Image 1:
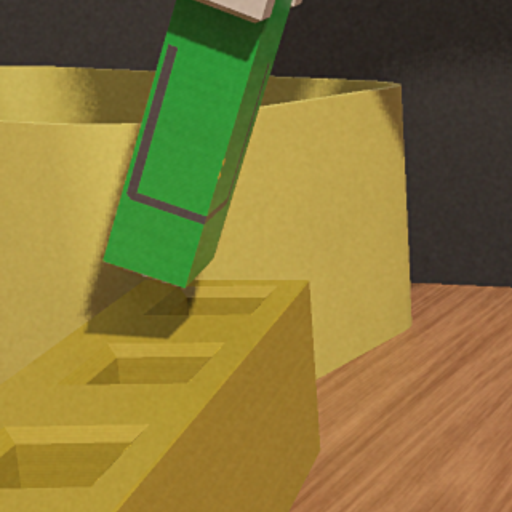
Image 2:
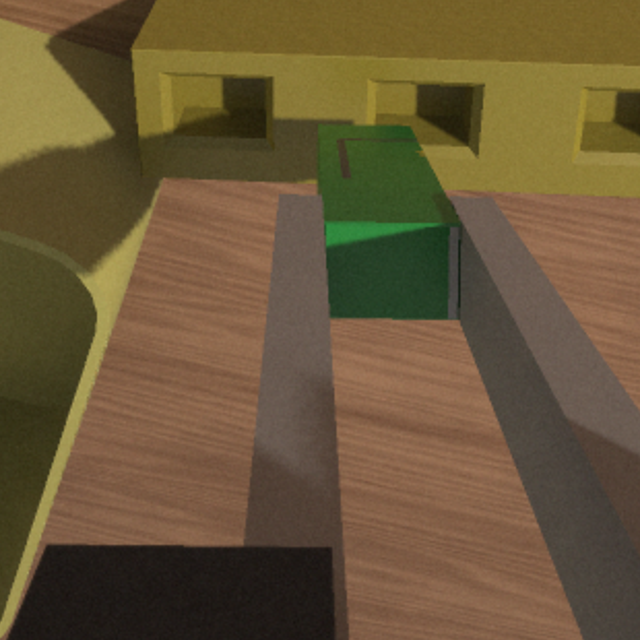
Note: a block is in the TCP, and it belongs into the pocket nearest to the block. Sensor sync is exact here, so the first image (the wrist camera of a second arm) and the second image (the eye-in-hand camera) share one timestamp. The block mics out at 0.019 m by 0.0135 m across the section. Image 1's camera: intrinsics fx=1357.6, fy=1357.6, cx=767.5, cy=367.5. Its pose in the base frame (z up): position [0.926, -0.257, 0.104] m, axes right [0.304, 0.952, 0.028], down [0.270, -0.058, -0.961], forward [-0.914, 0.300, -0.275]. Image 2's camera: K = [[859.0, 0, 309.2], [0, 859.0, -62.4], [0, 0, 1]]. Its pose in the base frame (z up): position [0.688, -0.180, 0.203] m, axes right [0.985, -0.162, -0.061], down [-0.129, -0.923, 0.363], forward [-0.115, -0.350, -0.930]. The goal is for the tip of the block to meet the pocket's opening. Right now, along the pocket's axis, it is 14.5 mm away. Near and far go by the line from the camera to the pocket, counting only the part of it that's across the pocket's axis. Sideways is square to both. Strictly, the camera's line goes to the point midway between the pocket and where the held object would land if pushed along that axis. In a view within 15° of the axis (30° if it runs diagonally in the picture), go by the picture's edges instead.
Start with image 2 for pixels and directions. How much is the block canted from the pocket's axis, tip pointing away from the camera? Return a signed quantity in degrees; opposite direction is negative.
20

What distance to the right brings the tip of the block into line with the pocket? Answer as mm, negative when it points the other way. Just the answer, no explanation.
13.3

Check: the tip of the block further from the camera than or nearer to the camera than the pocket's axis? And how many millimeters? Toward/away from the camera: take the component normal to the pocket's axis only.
nearer, 1.1 mm

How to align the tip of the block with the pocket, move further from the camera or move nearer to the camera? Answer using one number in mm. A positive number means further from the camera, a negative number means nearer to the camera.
1.1

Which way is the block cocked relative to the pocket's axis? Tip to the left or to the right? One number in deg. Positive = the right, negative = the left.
-5
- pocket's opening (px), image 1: [145, 362]
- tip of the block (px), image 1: [160, 261]
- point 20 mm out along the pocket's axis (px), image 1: [133, 245]
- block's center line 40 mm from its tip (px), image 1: [223, 44]
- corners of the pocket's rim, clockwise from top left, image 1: [73, 381], [115, 346], [210, 345], [177, 380]
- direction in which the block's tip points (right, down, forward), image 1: [-0.38, 0.89, 0.26]
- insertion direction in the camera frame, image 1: [-0.03, 0.96, 0.27]
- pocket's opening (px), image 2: [423, 120]
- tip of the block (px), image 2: [363, 156]
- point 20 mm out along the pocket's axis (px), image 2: [429, 176]
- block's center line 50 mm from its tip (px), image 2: [385, 246]
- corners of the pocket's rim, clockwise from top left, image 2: [376, 87], [474, 91], [469, 152], [374, 148]
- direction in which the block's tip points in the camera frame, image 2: [0.00, -0.01, 1.00]
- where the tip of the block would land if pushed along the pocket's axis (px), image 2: [363, 117]
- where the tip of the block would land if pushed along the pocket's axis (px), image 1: [167, 342]

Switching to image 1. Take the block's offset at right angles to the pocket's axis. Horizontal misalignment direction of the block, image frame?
right

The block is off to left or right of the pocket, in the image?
Right
